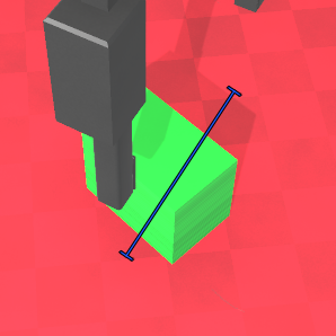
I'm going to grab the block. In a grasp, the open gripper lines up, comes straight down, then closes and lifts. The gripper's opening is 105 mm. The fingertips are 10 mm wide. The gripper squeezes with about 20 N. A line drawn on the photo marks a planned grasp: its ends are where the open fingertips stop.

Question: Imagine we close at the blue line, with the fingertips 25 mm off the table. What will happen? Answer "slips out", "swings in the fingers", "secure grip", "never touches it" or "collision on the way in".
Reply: secure grip
